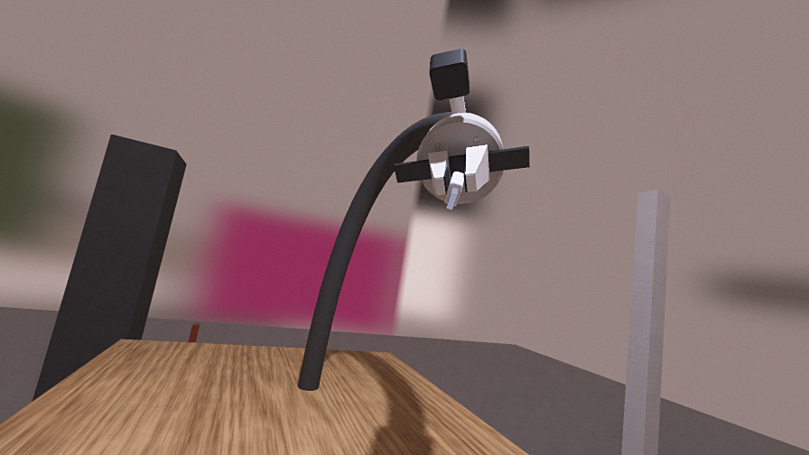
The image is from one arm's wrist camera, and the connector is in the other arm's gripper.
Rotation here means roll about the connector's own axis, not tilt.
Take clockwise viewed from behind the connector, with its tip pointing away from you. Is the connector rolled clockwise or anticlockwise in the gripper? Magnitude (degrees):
24 degrees anticlockwise
